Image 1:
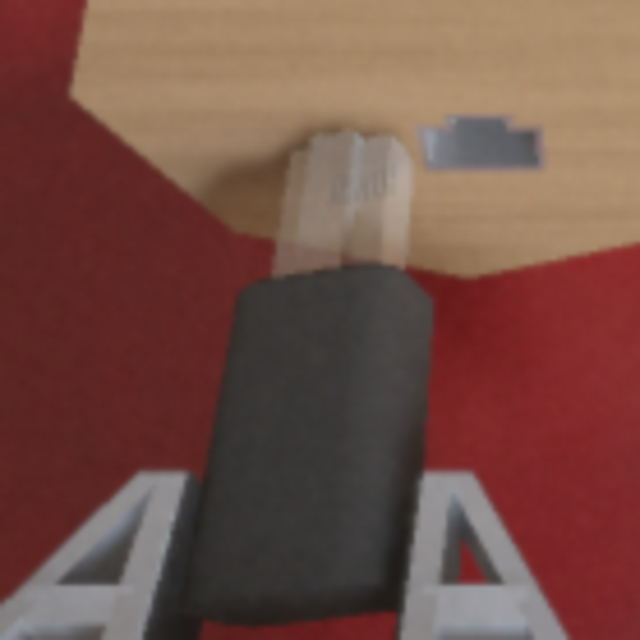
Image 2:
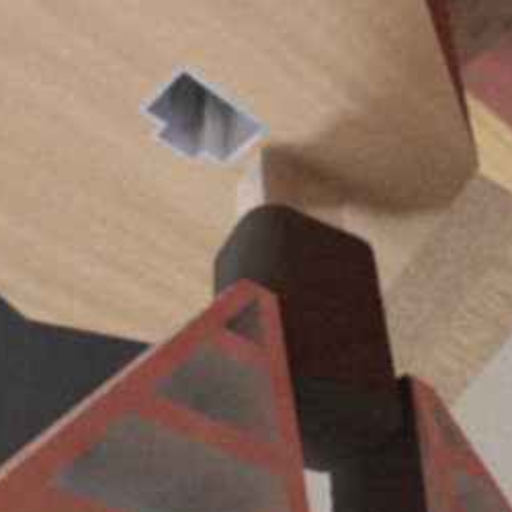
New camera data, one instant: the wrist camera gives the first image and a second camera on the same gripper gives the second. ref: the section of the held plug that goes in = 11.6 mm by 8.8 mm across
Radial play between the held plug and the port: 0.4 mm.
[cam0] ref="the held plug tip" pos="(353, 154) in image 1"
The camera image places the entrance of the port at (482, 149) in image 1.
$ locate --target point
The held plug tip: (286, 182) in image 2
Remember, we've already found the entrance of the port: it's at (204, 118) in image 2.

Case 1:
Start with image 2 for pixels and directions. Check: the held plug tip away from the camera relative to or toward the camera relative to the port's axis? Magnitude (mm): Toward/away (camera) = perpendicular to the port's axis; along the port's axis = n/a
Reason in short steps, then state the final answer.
Image 2: tip at (286, 182), port at (204, 118)
Image 1: tip at (353, 154), port at (482, 149)
Let g be the gap along the axis, d the offset away from image 2's camera, and s the offset to the right in image 2
s ≈ 10.4 mm
In image 2 it looks 7.5 mm out along the axis: 0.64 g + 0.77 d - 0.06 s = 7.5
In image 1 it looks 1.5 mm out along the axis: 0.85 g - 0.35 d + 0.4 s = 1.5
Solving: g = 0.9 mm, d = 9.8 mm
=> Away, 9.8 mm
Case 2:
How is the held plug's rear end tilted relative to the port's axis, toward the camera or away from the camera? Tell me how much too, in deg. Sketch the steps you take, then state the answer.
If it were straight, the held plug would be seen about 44° from end-on
It's seen about 37° from end-on
Its rear end leans 44 - 37 = 7° toward the camera, so its tip points away from the camera
=> Toward, 7 degrees
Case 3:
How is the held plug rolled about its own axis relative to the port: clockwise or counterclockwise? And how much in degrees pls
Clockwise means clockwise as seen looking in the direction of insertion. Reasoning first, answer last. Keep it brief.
Across its tip, its midline runs from (247, 166) to (324, 199)
Matched to the port, that would run from (253, 158) to (317, 206)
So it's rolled about 14° counterclockwise
=> Counterclockwise, 14 degrees
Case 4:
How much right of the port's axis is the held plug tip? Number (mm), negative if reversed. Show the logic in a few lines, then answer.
Tip at (286, 182), port at (204, 118)
Gap along the axis ≈ 0.9 mm
Pushed straight in, it lands at (286, 178)
Its miss has a component of 81.4 px right
Scale that way ≈ 7.86 px/mm
Offset = 81.4 / 7.86 = 10.4 mm
=> 10.4
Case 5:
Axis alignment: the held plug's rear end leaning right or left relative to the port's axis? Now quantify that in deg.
Right, 1 degree
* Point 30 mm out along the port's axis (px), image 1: (451, 448)
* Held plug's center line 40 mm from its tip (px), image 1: (301, 606)
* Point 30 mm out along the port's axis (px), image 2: (198, 312)
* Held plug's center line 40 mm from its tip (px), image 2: (307, 424)
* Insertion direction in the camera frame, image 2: [-0.01, -0.85, 0.53]
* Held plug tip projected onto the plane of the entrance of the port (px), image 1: (355, 147)
